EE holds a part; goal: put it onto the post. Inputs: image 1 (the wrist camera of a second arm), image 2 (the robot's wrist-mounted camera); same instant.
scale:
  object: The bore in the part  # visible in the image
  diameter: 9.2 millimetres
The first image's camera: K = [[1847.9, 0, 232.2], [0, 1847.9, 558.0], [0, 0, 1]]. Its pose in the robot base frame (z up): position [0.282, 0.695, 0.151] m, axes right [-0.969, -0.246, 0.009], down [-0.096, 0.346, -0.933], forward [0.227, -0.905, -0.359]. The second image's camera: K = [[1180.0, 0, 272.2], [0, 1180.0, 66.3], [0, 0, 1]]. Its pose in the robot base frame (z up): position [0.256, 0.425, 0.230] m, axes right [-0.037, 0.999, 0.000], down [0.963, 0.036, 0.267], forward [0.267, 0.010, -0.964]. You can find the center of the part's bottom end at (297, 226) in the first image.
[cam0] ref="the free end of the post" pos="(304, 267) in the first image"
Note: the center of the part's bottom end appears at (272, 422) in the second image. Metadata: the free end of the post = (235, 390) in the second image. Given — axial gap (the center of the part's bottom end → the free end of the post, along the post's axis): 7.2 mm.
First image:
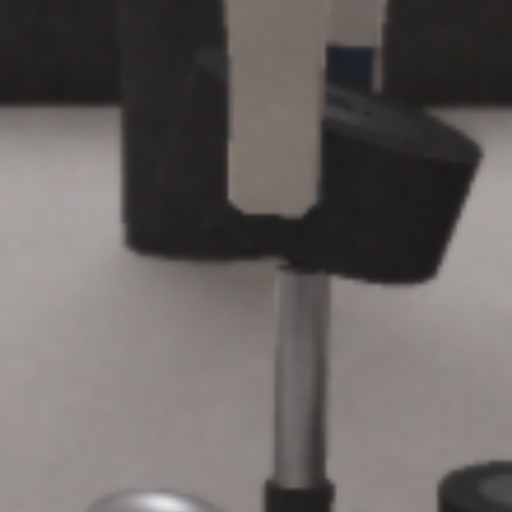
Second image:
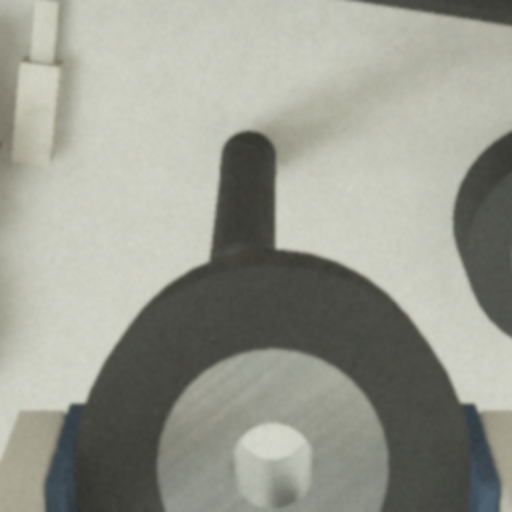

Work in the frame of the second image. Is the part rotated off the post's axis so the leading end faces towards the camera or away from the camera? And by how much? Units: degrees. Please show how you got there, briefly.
If it were straight, the part would be seen about 32° from end-on
It's seen about 14° from end-on
Its tail end leans 32 - 14 = 18° towards the camera, so its leading end points away from the camera
Final answer: away, 18°

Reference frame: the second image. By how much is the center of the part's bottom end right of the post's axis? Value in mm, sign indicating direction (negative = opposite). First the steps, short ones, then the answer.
Leading end at (272, 422), post at (235, 390)
Gap along the axis ≈ 7.2 mm
Pushed straight on, it lands at (272, 391)
Its miss has a component of 37.0 px right
Scale that way ≈ 7.57 px/mm
Offset = 37.0 / 7.57 = 4.9 mm
Final answer: 4.9

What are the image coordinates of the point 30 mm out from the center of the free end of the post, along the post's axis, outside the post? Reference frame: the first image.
(308, 64)

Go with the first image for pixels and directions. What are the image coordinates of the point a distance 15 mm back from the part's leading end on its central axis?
(331, 129)

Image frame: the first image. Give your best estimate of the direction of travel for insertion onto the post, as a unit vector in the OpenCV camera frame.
[-0.01, 0.93, 0.36]

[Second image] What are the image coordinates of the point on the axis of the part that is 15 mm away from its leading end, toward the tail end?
(272, 455)

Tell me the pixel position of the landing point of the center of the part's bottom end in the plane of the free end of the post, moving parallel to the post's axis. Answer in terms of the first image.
(296, 274)
